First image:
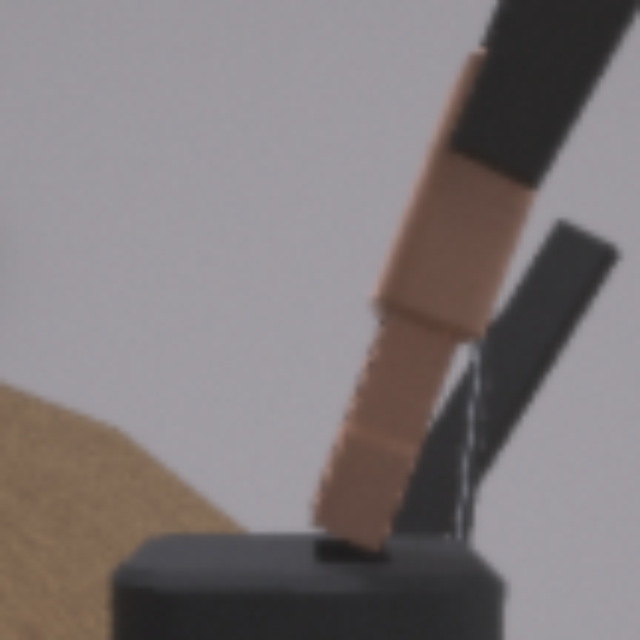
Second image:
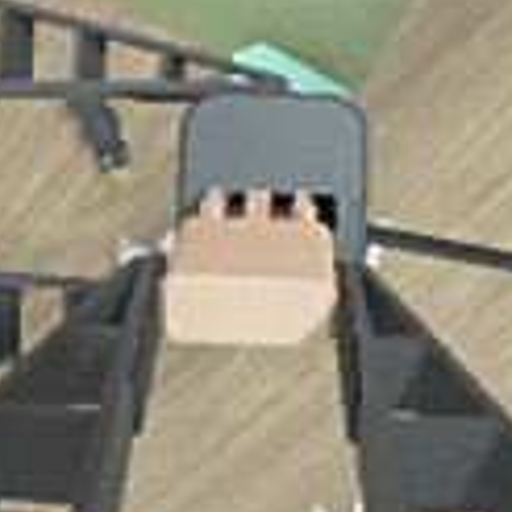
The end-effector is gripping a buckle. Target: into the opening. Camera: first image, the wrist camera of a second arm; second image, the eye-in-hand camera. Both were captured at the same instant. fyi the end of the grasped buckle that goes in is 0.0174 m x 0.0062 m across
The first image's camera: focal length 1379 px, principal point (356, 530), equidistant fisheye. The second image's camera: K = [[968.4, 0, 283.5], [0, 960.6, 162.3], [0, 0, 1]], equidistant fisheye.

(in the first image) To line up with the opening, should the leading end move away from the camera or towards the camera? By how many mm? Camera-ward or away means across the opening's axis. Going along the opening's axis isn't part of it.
away, 3.9 mm
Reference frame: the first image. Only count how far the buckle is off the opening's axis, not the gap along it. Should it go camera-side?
No.
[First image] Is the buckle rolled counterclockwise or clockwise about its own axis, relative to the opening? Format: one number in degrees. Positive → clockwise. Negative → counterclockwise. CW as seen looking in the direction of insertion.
0.0
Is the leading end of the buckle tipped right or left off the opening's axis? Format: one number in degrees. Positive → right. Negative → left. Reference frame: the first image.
-19.6
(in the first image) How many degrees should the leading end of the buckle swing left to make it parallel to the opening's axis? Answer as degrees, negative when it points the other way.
-19.6
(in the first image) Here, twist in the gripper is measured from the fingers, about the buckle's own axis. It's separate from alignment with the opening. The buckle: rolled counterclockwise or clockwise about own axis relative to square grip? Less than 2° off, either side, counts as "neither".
neither
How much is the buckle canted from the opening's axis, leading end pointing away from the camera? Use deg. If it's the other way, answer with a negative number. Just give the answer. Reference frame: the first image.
1.1
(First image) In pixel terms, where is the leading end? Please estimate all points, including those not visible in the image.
(343, 526)
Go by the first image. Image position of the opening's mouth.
(350, 549)
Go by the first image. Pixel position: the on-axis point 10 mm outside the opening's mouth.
(352, 438)
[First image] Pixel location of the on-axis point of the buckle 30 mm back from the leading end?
(466, 202)
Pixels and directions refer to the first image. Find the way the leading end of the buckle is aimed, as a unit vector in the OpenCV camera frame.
[-0.35, 0.93, 0.11]
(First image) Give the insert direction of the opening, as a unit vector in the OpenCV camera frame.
[-0.02, 0.99, 0.10]
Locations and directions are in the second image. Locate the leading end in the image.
(258, 207)
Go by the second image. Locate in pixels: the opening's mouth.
(282, 213)
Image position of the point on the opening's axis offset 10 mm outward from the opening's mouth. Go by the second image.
(284, 212)
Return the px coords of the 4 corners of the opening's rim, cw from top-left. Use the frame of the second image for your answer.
(228, 190), (337, 194), (335, 234), (226, 231)
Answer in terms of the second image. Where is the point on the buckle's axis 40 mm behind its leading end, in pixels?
(247, 310)
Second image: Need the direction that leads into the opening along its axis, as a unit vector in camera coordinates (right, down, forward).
[-0.03, 0.07, 1.00]
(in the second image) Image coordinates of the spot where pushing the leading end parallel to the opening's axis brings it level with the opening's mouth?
(258, 207)
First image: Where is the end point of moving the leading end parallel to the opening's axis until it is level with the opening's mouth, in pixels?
(343, 554)
